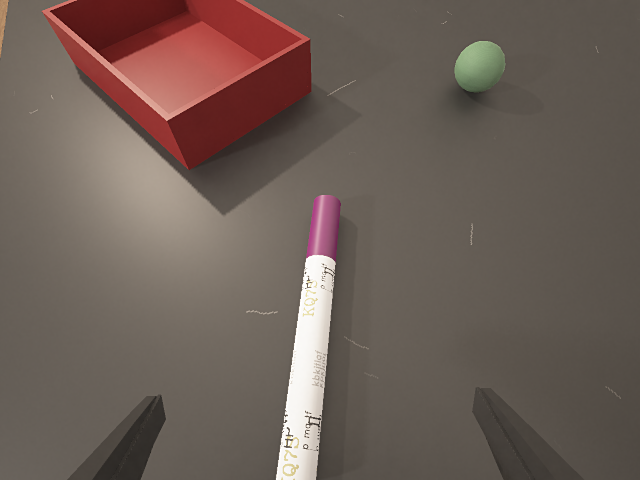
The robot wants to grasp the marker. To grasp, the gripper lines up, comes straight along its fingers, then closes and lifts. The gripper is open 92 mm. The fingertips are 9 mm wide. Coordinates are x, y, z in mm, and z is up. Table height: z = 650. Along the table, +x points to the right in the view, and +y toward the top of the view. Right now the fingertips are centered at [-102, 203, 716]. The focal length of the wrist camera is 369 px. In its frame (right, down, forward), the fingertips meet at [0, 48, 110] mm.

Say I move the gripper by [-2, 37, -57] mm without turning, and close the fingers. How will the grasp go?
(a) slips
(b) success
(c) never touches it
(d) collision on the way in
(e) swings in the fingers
b

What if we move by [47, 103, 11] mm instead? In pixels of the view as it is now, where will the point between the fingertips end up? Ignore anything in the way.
[432, 130]
